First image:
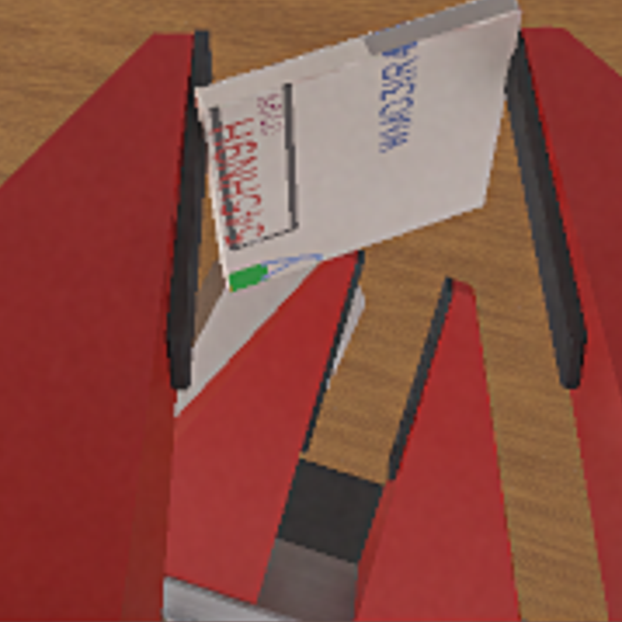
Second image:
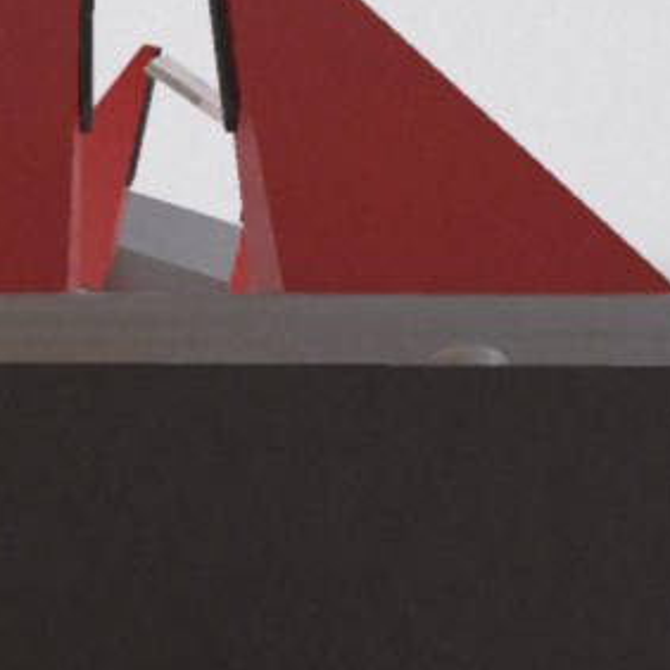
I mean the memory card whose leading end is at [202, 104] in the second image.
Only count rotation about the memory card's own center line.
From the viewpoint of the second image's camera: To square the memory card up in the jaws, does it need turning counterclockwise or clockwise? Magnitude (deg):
20° counterclockwise
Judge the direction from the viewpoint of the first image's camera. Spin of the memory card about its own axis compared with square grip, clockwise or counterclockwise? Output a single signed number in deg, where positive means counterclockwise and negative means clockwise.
20
